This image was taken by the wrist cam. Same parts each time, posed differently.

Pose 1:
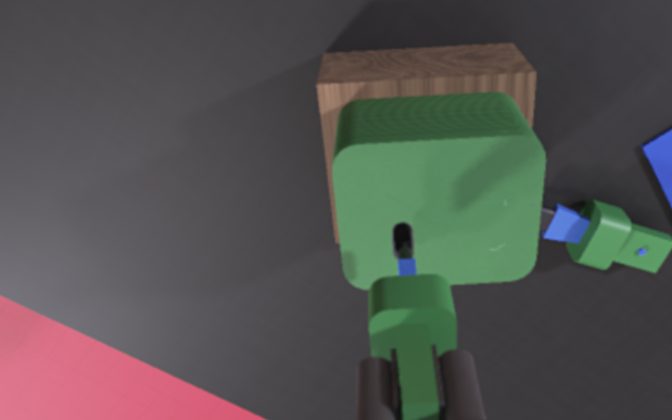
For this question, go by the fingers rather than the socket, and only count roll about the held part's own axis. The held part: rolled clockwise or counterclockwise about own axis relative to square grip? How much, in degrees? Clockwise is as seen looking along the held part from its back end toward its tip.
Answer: 2 degrees clockwise

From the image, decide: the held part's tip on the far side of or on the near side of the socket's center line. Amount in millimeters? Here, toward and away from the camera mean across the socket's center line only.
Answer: 0.3 mm to the far side

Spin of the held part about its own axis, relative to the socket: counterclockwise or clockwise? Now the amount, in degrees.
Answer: 0 degrees

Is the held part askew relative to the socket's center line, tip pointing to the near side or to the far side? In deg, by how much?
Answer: 0 degrees
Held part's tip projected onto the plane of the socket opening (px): [403, 243]

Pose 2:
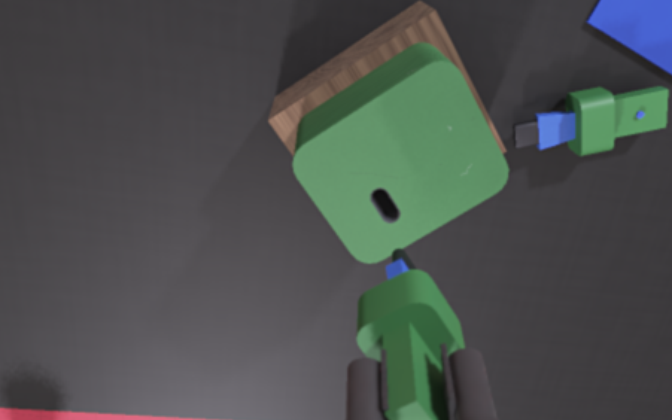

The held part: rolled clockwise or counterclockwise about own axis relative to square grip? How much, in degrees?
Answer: 25 degrees counterclockwise

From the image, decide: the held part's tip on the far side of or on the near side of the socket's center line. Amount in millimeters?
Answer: 3.5 mm to the far side

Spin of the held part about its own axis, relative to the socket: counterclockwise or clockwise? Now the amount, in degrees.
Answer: 0 degrees

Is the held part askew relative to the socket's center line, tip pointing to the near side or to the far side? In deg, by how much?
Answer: 4 degrees to the near side
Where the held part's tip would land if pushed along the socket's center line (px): [392, 216]

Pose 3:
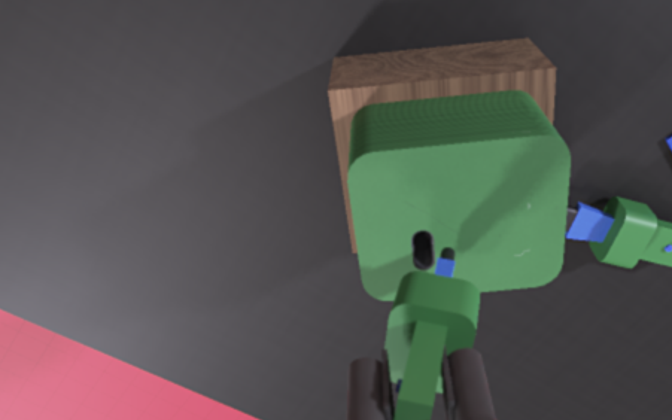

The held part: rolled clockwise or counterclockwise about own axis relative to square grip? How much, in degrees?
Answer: 12 degrees clockwise

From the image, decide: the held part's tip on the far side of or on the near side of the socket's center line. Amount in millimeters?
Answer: 2.2 mm to the far side

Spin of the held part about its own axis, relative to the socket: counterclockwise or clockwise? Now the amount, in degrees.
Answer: 12 degrees clockwise
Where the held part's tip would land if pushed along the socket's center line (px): [444, 254]

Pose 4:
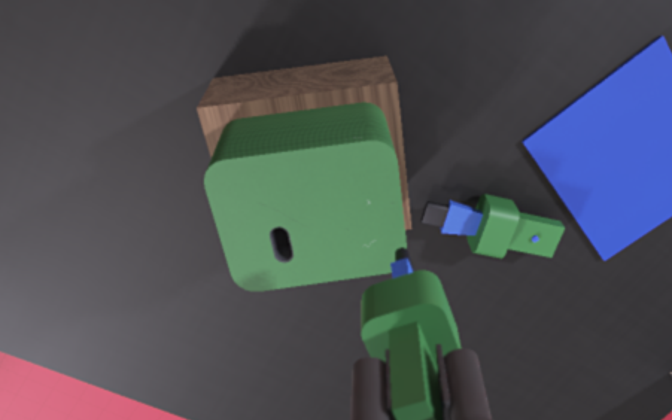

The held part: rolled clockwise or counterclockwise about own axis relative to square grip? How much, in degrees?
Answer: 14 degrees counterclockwise

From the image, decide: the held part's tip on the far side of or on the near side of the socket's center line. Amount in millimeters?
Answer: 7.4 mm to the near side

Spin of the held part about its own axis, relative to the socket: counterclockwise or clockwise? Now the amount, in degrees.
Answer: 13 degrees counterclockwise

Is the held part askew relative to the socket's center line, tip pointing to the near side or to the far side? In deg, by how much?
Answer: 1 degree to the near side
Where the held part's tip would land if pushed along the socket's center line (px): [394, 215]
